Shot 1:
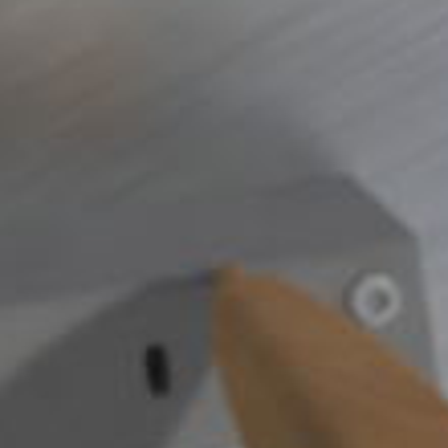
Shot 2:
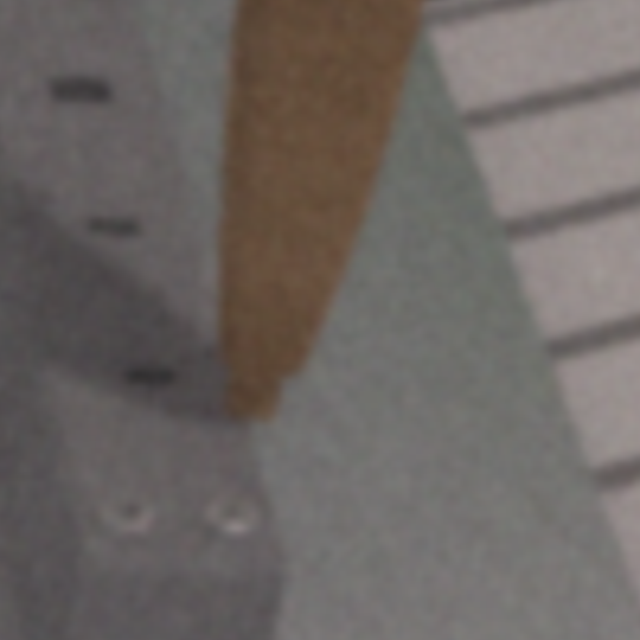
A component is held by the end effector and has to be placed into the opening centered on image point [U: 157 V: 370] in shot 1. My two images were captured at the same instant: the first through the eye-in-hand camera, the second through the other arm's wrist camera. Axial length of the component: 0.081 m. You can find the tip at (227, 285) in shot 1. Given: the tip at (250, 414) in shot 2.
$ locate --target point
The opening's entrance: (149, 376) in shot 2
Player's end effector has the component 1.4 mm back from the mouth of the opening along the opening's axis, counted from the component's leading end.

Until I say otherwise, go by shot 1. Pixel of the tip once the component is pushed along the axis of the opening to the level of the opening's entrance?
(222, 279)
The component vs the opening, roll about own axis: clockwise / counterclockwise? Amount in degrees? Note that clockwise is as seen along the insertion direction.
Clockwise, 10°
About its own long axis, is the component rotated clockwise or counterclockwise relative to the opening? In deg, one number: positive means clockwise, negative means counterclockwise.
+10
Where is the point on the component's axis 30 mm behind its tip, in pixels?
(346, 443)
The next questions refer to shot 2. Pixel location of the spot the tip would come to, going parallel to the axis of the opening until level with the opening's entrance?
(247, 427)
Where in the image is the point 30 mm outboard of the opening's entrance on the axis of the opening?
(197, 65)
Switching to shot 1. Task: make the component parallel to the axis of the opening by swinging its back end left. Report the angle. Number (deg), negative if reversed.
0
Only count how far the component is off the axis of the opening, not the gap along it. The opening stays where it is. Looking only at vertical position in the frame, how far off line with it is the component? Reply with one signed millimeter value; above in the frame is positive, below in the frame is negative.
+9.2 mm
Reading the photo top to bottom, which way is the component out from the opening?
Toward the top
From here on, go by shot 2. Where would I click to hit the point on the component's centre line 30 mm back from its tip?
(308, 101)
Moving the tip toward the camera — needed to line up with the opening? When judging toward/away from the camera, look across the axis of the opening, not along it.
No
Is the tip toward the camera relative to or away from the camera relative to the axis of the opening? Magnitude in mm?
Toward, 5.3 mm
